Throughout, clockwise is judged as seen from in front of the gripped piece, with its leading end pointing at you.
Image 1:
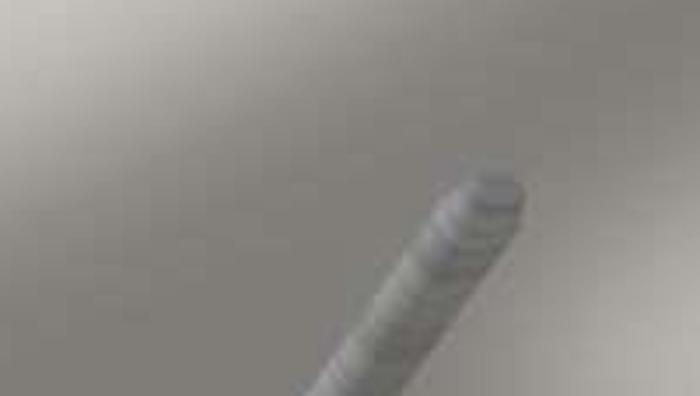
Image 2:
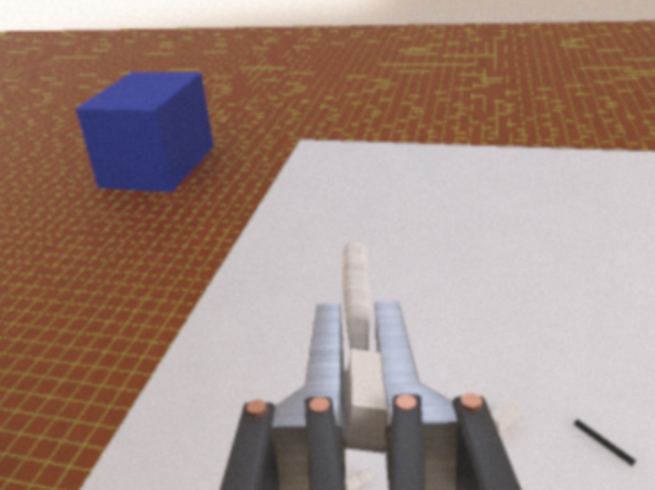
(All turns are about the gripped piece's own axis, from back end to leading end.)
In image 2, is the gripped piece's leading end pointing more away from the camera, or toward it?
Away
